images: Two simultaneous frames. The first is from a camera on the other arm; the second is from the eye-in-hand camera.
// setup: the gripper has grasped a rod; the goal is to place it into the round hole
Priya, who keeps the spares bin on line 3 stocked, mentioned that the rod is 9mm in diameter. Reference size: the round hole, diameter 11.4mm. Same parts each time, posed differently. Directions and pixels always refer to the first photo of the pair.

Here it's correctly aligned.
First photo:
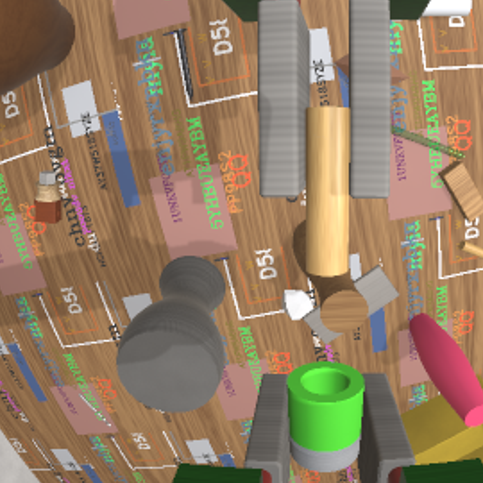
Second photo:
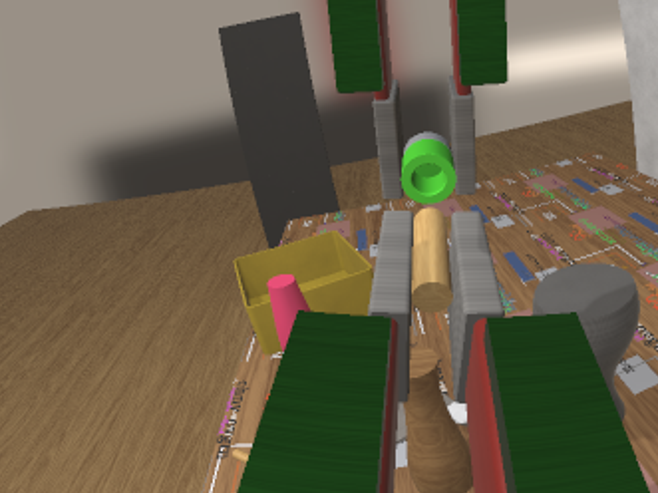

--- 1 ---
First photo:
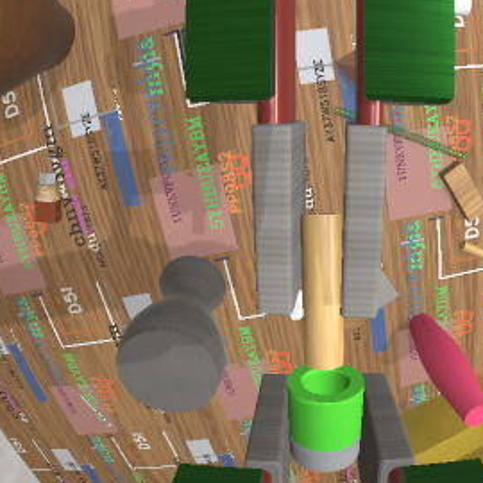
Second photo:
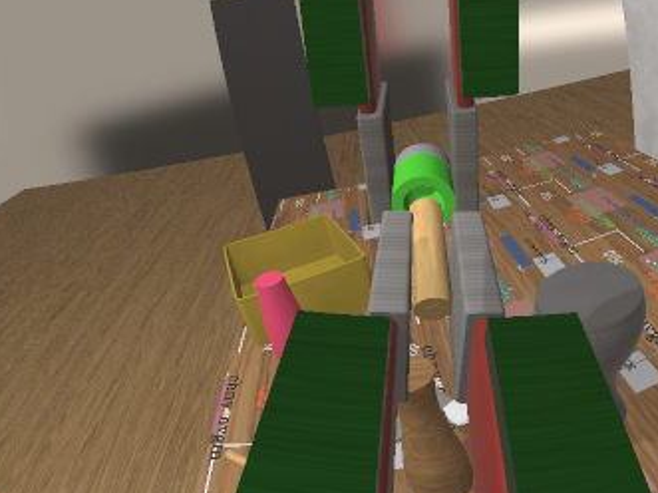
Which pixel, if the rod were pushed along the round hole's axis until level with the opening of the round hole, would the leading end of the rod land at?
[323, 384]
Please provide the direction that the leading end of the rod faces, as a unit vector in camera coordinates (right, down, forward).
[0.03, 1.00, 0.09]

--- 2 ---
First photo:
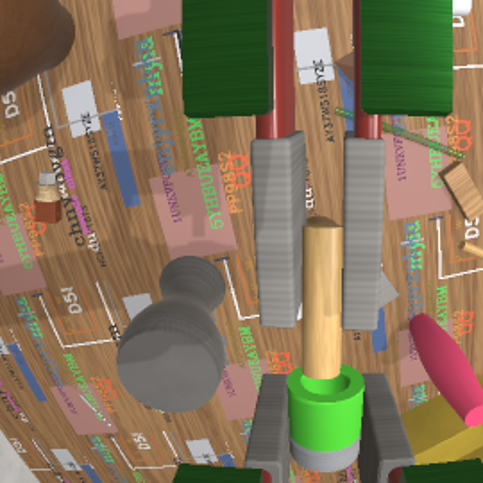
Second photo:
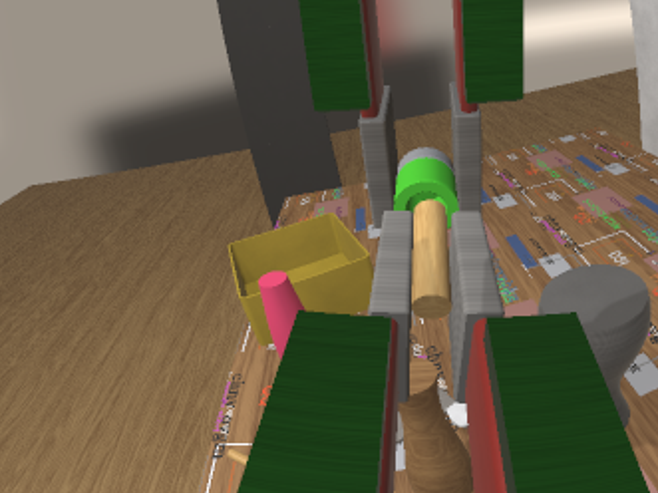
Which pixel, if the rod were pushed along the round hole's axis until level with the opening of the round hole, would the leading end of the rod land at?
[320, 383]
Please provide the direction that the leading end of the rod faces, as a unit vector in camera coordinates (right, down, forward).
[-0.01, 0.99, 0.15]

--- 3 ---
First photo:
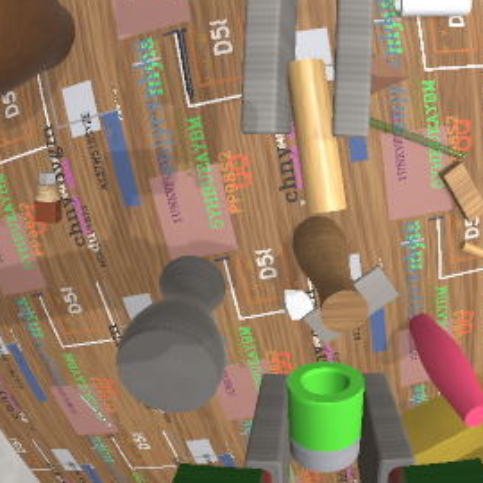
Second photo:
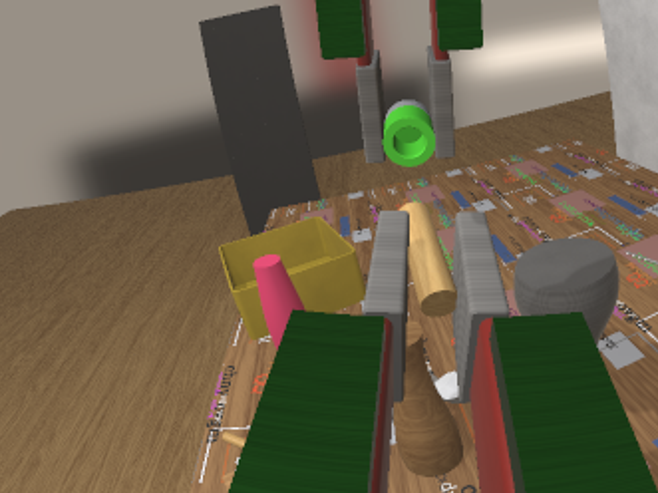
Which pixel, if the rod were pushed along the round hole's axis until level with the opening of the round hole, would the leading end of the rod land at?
[325, 367]
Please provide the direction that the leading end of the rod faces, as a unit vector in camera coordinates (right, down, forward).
[0.15, 0.98, 0.12]

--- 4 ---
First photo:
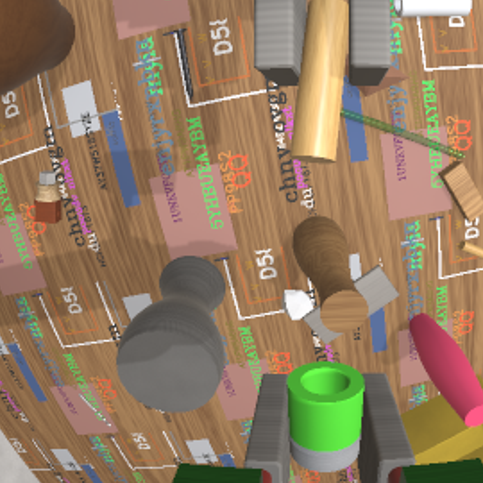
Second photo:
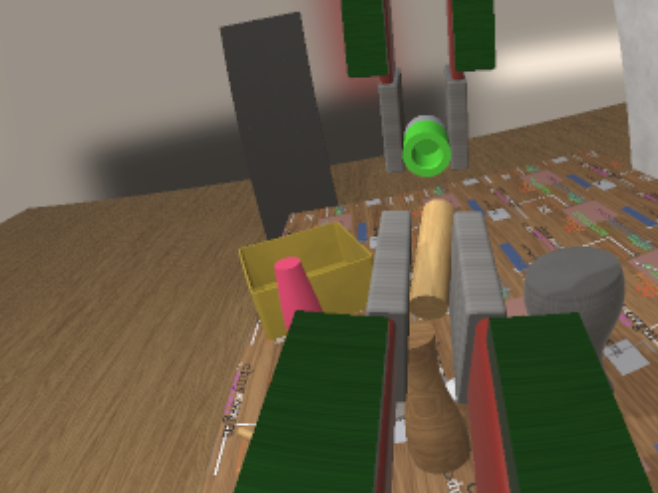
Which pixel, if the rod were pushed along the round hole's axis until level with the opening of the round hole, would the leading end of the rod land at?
[313, 388]
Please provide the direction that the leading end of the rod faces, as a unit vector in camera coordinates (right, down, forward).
[-0.11, 0.99, 0.07]
